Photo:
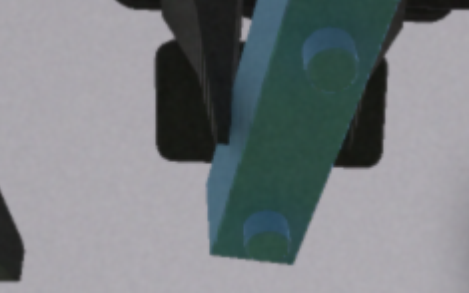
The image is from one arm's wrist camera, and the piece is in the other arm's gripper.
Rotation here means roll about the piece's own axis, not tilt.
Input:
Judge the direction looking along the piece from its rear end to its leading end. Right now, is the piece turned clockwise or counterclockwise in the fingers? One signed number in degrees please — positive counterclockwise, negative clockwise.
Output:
13
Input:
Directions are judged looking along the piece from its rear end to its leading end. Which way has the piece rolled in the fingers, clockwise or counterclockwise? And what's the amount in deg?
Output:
counterclockwise, 13°
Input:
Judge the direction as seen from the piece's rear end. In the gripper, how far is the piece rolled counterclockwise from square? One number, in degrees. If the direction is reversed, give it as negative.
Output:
13
